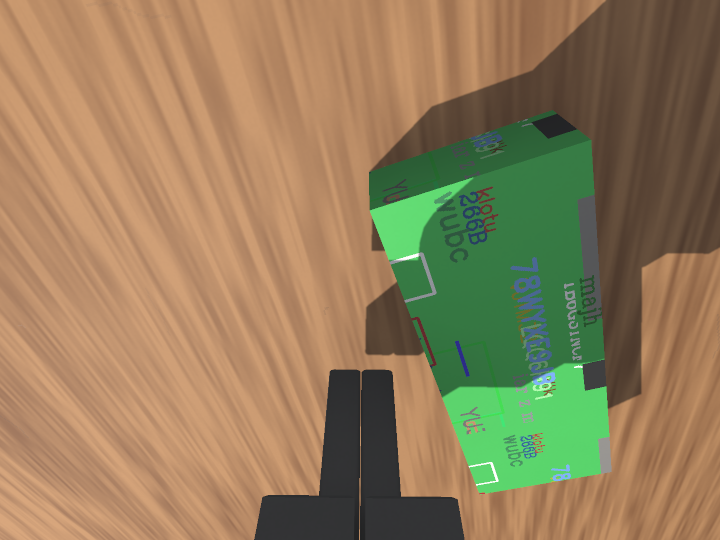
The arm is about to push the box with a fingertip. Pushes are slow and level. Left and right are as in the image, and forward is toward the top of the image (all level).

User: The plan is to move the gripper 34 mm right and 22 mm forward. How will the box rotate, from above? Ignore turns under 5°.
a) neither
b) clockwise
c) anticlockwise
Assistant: b
